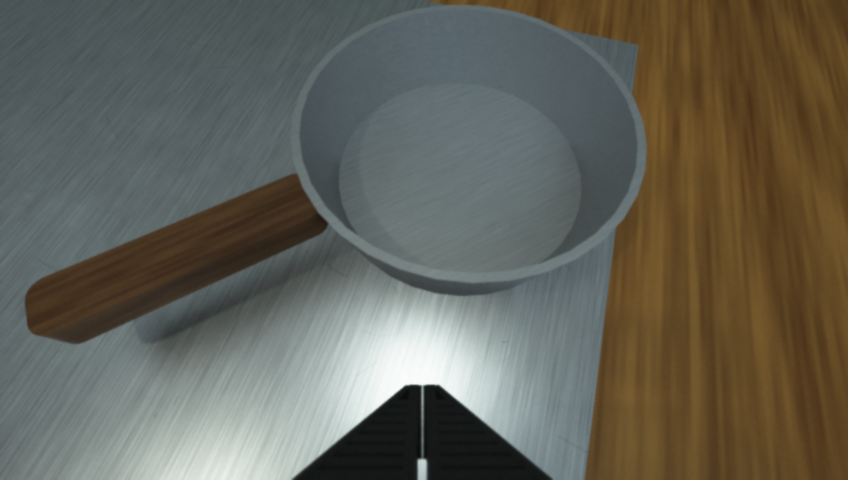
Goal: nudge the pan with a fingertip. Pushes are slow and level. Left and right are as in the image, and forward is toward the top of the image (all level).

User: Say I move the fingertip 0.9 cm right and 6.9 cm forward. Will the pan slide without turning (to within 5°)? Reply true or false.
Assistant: true

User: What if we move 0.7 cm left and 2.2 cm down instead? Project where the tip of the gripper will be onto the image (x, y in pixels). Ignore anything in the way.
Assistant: (402, 405)

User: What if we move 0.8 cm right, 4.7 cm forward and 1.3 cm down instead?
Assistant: (443, 273)

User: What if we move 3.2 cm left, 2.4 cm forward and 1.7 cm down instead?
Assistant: (335, 334)
